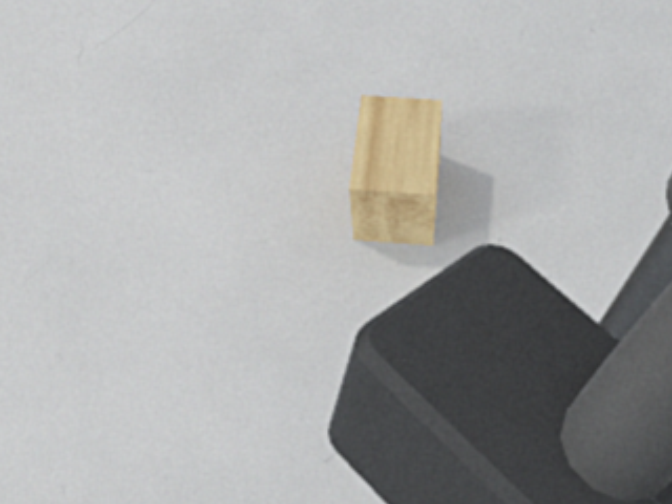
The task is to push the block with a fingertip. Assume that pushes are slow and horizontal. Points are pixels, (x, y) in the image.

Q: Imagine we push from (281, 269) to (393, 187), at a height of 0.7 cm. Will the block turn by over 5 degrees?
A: Yes
